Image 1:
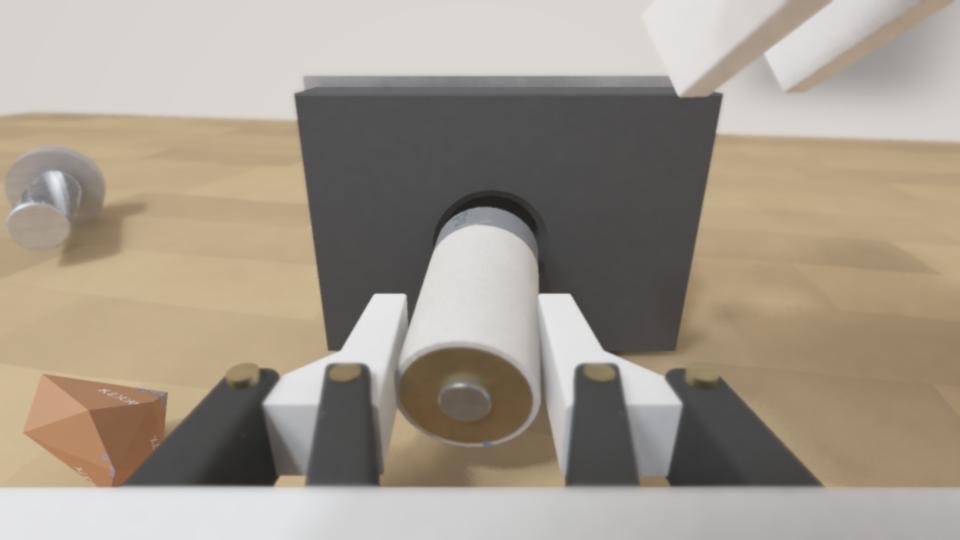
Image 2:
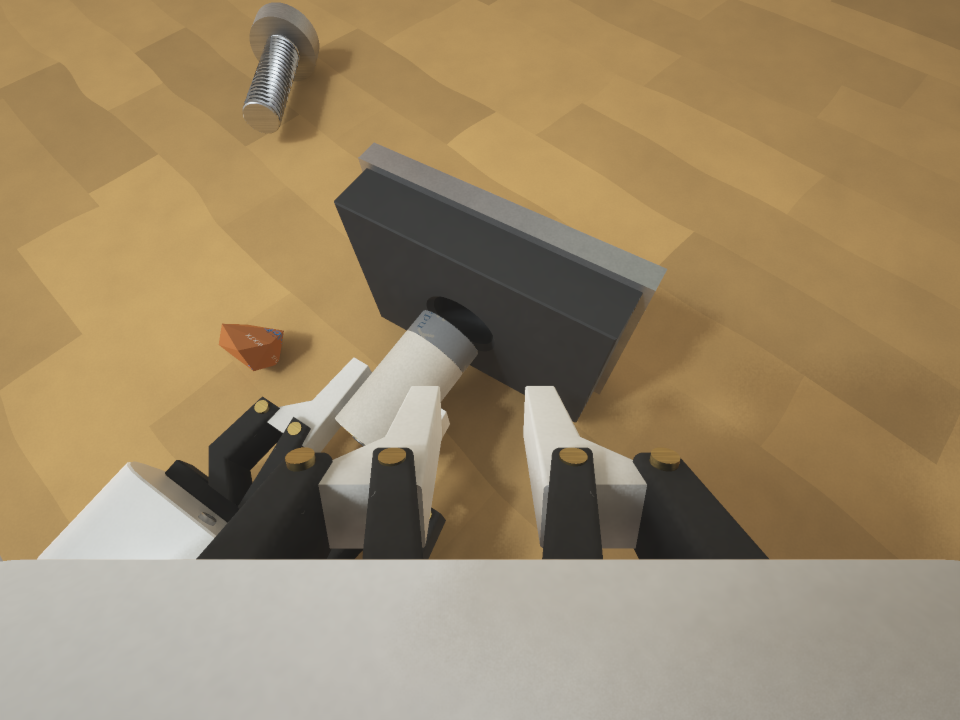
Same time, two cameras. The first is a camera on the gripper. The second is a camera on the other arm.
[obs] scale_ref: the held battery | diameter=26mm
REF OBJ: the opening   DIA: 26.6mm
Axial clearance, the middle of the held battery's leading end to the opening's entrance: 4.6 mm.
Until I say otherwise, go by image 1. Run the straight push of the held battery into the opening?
Not yet. Swing the held battery's tail end 6 degrees right and 8 degrees to the near side, pivoting on its tip. Shift the held battery 1 mm right. Then push it straight in.
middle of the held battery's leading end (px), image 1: (486, 252)
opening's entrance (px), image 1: (490, 246)
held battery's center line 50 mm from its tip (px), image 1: (465, 398)
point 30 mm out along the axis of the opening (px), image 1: (495, 298)
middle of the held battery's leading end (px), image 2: (450, 332)
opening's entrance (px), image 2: (460, 325)
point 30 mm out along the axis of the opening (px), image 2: (414, 387)
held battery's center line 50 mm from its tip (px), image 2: (364, 440)
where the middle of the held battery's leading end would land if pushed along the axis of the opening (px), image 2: (457, 323)
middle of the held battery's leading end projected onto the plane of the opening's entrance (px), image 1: (486, 246)
